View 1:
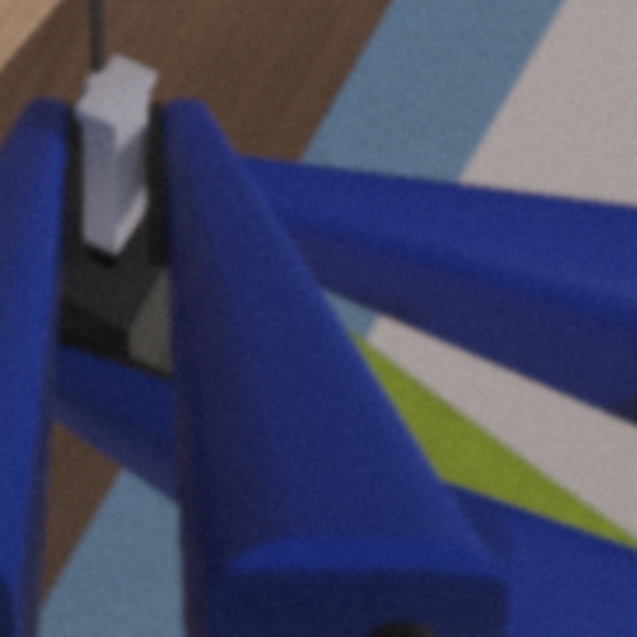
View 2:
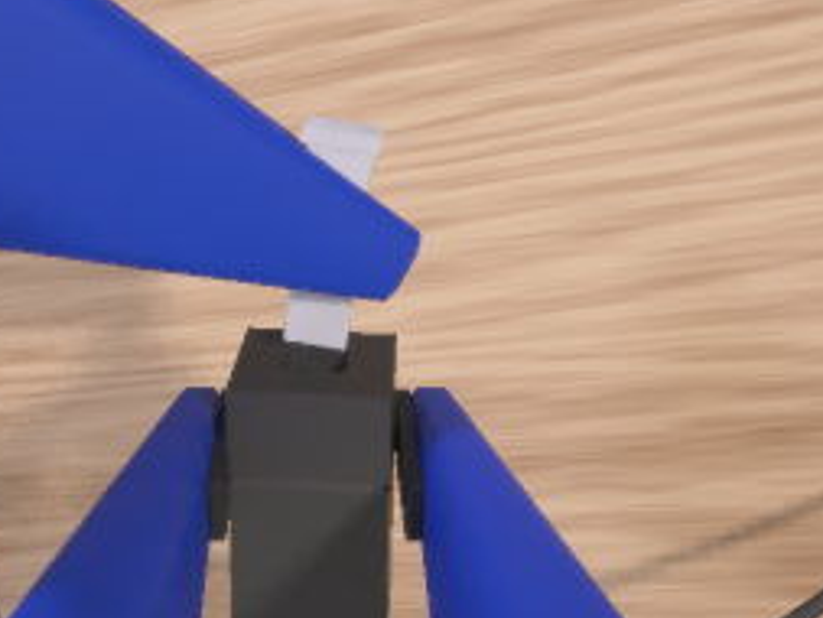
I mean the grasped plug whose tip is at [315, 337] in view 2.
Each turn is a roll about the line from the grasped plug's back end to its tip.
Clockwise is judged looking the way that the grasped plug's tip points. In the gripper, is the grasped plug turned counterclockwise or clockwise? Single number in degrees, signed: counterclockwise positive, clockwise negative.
-29.6
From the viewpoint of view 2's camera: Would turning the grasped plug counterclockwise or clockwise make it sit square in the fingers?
counterclockwise
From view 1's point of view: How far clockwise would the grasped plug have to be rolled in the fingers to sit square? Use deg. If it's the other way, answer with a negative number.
-29.6
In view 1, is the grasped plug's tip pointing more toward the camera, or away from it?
away
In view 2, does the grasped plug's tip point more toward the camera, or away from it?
away
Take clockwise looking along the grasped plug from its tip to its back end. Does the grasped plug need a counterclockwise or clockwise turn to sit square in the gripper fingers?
clockwise
